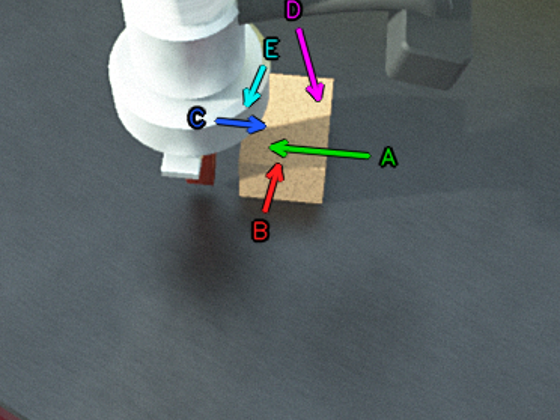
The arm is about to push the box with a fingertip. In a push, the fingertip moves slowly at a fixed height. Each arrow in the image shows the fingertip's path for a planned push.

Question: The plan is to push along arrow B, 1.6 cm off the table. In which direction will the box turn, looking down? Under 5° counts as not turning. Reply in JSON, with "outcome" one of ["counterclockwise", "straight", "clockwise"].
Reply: {"outcome": "straight"}

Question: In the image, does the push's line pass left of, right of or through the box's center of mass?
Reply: Through it

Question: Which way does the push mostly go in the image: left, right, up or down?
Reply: up

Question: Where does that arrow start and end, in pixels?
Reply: From [265, 210] to [278, 166]
